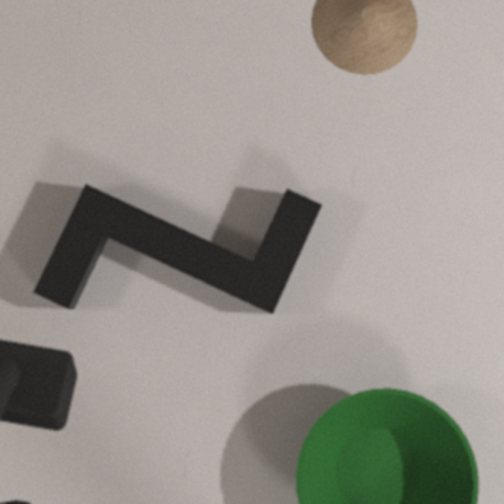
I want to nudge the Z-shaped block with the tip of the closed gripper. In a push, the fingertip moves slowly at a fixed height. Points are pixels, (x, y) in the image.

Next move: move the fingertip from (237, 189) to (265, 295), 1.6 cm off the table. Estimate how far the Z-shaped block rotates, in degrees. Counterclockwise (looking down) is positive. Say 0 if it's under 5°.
-19
